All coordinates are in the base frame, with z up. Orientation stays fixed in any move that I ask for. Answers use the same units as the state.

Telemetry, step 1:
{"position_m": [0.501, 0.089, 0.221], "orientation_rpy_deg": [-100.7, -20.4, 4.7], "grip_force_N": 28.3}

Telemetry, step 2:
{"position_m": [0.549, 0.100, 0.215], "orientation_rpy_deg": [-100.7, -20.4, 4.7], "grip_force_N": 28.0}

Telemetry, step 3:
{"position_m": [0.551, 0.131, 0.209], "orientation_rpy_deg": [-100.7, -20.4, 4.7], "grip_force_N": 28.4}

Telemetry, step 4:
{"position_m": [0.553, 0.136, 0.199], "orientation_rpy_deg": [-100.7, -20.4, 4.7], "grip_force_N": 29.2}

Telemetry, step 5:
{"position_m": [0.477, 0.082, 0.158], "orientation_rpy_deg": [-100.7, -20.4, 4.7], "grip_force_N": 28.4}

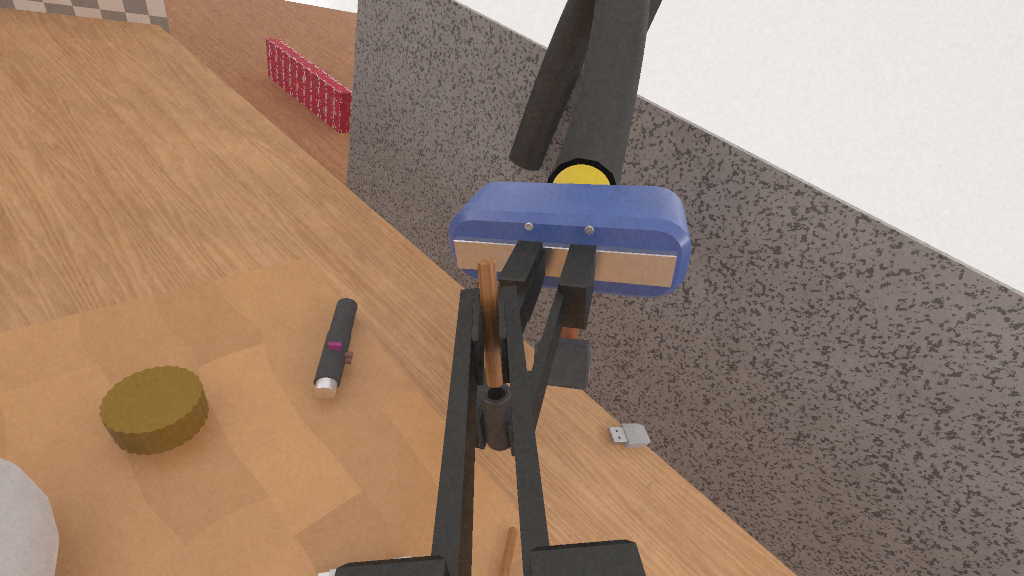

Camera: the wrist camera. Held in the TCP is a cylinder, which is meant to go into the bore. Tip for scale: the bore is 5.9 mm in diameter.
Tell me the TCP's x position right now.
0.477 m
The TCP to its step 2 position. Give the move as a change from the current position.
[0.072, 0.018, 0.057]
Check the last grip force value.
28.4 N
